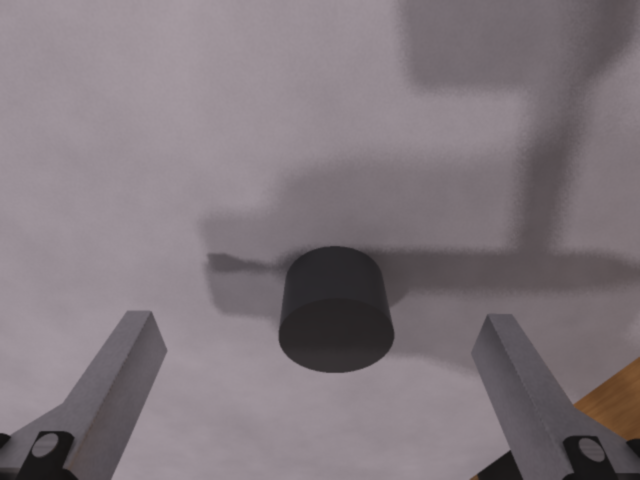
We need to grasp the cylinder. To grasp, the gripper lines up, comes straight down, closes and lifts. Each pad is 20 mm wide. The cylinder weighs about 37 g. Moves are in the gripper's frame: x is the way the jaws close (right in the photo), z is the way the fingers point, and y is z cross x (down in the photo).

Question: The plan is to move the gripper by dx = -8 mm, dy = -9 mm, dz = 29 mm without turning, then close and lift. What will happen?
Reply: A finger catches its edge, and pushes it aside.

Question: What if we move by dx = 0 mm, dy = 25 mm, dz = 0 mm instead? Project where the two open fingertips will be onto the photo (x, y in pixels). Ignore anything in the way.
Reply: [178, 376] and [459, 378]
